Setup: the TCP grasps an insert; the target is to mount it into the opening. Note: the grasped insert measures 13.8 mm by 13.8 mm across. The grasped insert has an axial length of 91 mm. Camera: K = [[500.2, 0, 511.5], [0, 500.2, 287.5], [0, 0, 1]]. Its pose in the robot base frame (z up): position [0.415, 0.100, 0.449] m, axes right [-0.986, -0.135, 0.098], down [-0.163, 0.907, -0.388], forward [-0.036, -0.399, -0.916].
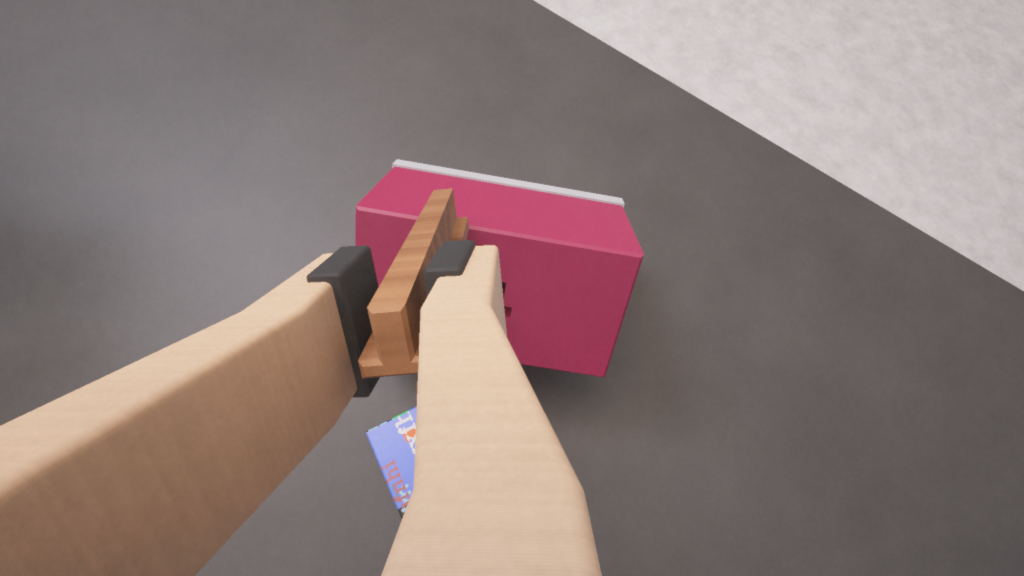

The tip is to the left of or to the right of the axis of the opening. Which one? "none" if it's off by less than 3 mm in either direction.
left

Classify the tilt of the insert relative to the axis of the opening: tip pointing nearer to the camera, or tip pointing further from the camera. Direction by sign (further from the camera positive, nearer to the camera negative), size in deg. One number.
6

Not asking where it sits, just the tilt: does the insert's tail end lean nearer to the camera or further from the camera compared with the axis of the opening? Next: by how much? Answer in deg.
nearer, 6°

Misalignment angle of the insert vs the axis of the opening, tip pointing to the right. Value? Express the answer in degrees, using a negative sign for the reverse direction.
-2

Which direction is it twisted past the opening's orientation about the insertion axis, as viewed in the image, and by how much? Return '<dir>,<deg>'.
counterclockwise,14

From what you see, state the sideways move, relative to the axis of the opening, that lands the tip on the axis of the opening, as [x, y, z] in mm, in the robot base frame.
[-21.0, 20.1, -25.6]

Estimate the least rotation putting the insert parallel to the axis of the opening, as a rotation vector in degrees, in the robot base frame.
[-5, 2, -2]

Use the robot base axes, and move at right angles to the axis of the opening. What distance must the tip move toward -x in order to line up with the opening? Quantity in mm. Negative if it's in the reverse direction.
21.0

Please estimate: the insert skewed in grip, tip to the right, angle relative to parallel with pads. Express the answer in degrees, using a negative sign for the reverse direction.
-6

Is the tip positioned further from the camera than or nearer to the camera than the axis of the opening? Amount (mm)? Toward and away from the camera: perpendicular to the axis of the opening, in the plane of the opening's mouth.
nearer, 29.7 mm

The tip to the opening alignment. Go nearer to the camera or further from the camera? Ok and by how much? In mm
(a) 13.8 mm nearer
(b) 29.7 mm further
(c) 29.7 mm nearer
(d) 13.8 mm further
b

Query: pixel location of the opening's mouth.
(494, 297)

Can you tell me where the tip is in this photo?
(446, 208)

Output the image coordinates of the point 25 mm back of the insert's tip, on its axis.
(437, 230)

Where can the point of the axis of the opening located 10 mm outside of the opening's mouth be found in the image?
(491, 311)

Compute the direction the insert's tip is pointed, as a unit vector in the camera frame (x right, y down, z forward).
[-0.02, -0.40, 0.92]

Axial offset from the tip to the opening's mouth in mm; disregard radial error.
2.0 mm

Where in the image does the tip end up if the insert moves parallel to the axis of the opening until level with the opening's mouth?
(447, 206)

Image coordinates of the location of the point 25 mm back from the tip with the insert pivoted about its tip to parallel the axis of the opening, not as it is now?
(432, 237)
